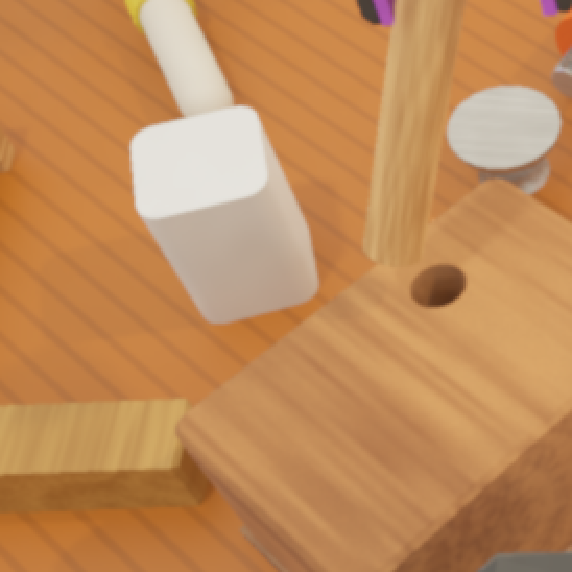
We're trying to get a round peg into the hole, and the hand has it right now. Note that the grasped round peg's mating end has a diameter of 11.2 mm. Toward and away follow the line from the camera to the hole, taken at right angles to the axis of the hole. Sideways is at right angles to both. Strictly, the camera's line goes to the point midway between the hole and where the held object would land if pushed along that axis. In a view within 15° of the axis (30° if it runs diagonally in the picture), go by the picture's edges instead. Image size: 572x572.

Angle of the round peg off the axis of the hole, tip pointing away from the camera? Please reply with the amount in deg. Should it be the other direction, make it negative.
-5
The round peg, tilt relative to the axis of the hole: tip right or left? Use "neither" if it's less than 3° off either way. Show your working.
Tip at [393, 249]
30 mm back along its center line: [414, 111]
If it were straight, that would be at [342, 131]
The difference has a component of 74.0 px right
At about 5.85 px/mm, that's 74.0 / 5.85 = 12.6 mm
Its rear end leans asin(12.6 / 30) = 25° that way, so its tip points left
Answer: left
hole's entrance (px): [438, 285]
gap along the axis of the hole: 11.8 mm
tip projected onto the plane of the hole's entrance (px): [410, 289]
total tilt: 25°
